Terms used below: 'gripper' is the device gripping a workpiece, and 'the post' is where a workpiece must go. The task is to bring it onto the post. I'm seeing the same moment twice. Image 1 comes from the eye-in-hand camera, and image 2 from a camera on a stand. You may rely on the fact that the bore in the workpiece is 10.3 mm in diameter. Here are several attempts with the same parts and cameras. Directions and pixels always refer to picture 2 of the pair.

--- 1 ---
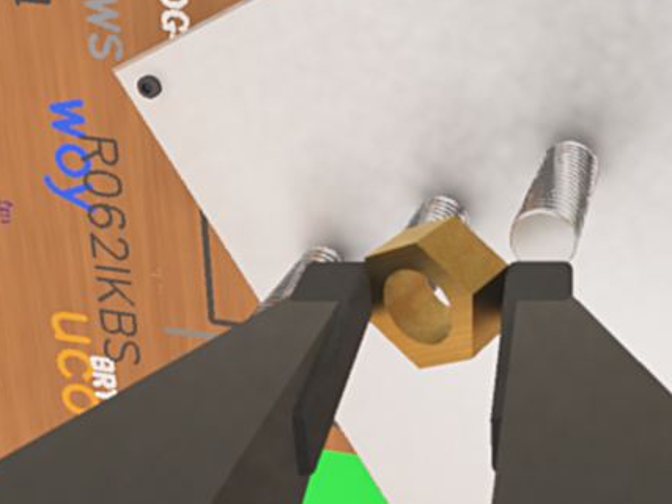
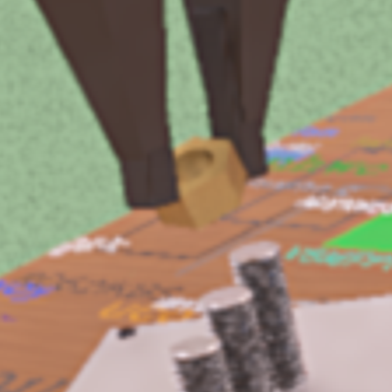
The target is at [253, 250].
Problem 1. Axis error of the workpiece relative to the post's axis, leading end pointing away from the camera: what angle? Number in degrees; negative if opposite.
17
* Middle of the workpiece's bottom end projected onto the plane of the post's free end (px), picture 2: [220, 266]

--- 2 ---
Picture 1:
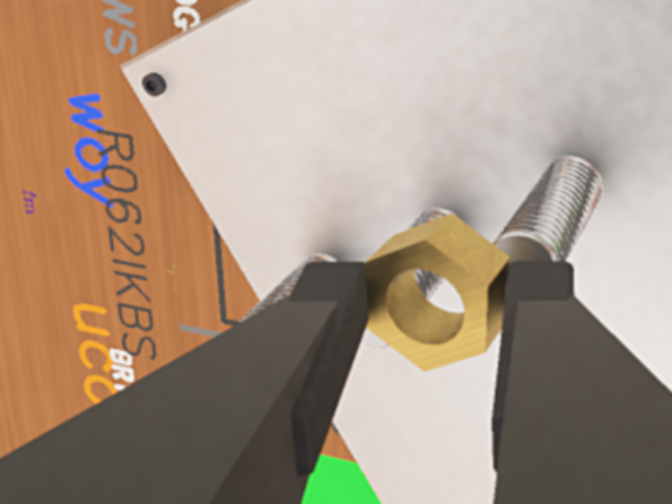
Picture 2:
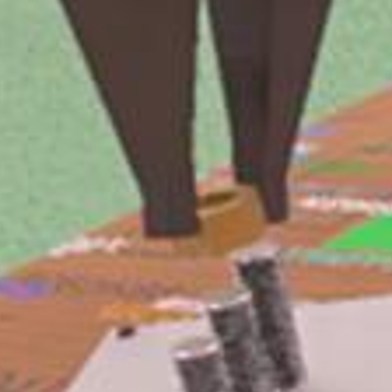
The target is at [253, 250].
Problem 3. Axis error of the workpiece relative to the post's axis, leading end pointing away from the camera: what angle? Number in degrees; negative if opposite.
1
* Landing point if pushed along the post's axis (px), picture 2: [227, 265]

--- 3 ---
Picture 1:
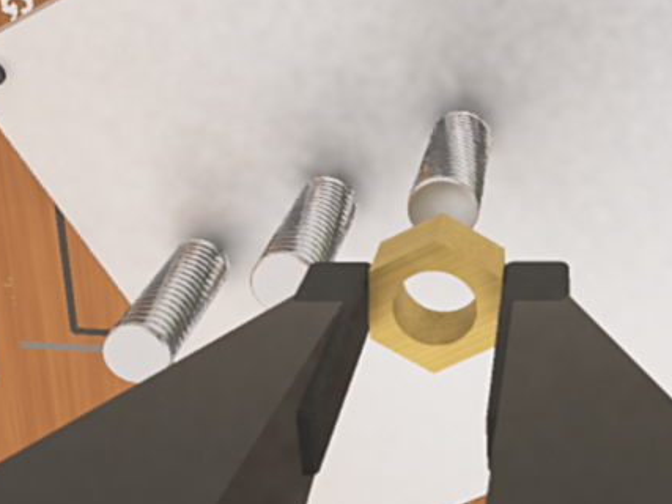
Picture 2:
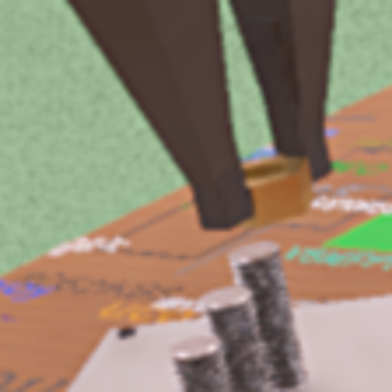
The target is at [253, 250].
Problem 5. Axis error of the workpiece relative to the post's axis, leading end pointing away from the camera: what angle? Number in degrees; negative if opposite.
0
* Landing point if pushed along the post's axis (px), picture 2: [279, 250]

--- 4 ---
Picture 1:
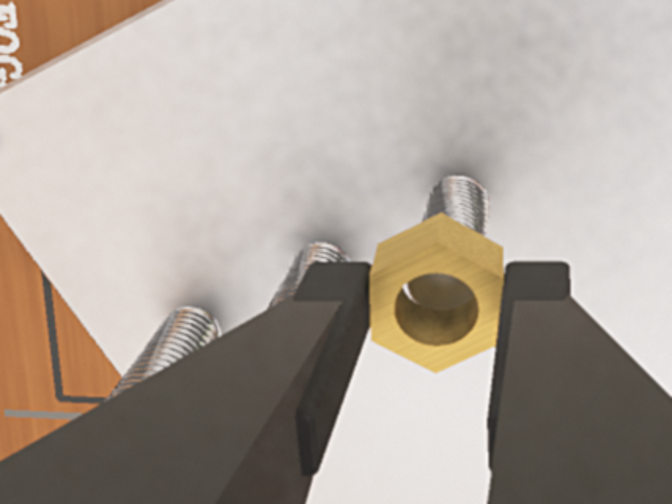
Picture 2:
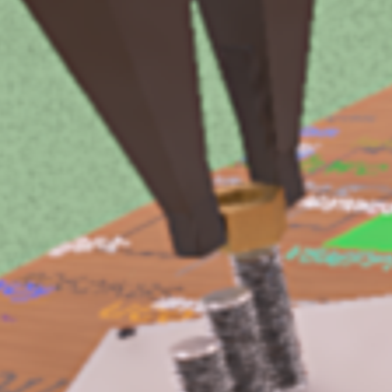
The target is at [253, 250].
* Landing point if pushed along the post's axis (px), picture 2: [245, 249]

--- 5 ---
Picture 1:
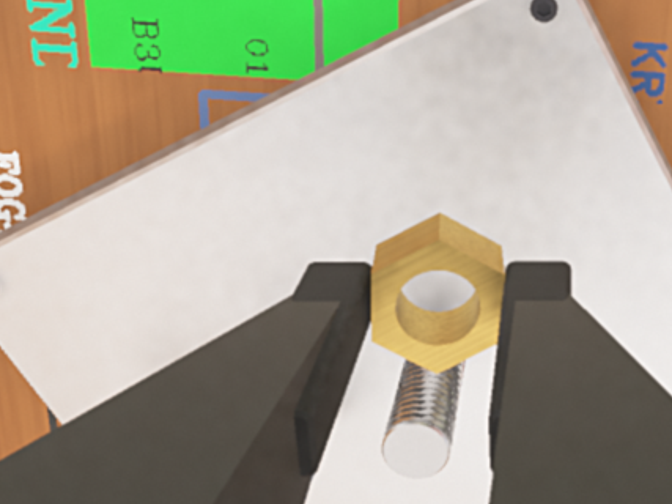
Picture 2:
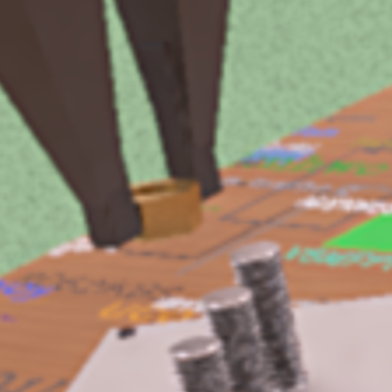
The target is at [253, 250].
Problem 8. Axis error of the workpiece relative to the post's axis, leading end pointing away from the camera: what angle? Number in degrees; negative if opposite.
-4
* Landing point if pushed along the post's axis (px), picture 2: [160, 235]

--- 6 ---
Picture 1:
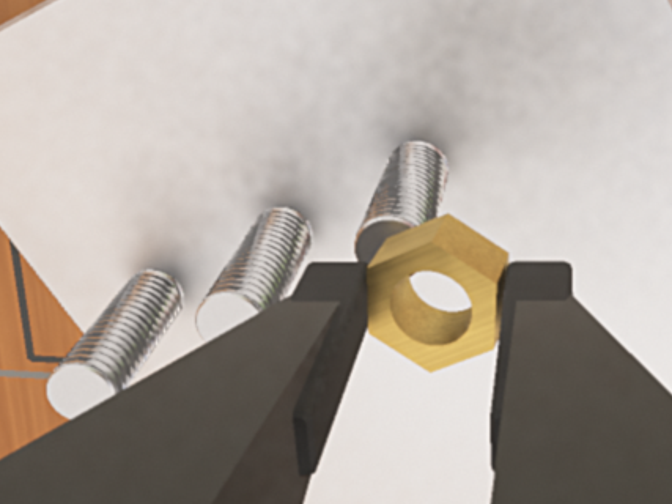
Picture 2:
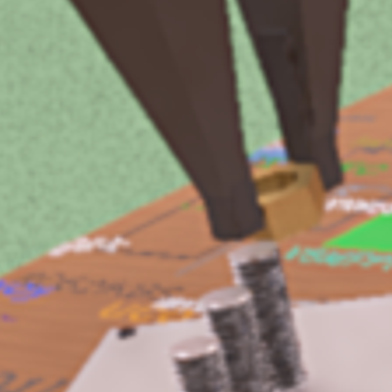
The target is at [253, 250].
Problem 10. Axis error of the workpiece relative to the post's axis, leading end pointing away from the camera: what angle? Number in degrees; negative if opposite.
6
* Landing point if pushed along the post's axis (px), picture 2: [287, 236]
